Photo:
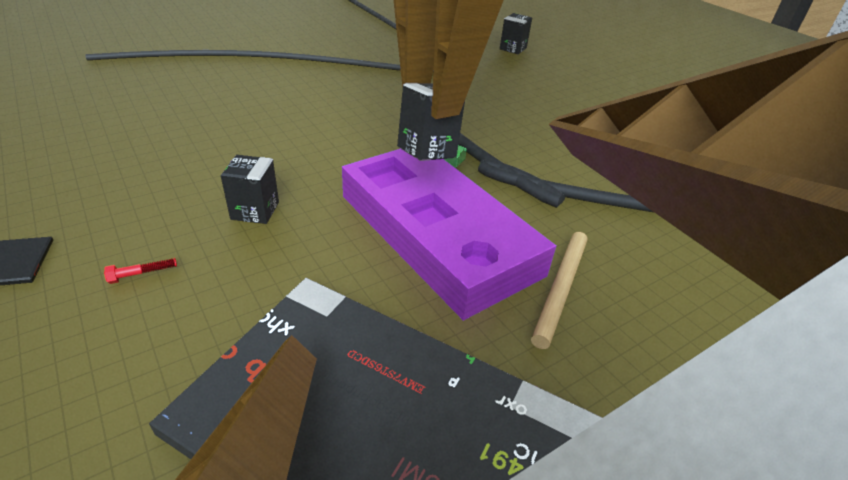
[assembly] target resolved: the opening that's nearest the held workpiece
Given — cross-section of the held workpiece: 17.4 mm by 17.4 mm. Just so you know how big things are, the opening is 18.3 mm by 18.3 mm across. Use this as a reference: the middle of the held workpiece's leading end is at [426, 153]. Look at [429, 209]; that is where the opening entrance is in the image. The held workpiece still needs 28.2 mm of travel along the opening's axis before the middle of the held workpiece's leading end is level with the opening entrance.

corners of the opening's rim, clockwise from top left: [400, 204], [434, 192], [459, 213], [424, 227]
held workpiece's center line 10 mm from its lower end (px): [429, 128]
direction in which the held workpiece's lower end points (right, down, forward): [-0.12, 0.89, 0.44]
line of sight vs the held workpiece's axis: 73°
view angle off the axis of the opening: 53°
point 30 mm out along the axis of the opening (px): [434, 148]
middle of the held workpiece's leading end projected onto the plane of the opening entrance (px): [422, 209]
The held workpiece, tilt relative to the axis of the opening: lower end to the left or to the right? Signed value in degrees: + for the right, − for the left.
-2
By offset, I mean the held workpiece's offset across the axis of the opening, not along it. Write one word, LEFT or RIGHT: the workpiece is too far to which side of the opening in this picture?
LEFT
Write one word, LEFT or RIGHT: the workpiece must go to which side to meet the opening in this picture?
RIGHT
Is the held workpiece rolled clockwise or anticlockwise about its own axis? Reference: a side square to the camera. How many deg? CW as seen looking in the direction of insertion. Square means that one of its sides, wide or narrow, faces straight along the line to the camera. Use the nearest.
35° anticlockwise
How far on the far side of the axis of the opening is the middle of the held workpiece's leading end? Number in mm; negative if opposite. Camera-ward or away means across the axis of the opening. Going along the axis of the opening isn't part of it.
-1
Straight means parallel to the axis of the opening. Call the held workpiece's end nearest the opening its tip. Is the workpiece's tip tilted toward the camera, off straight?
Yes.
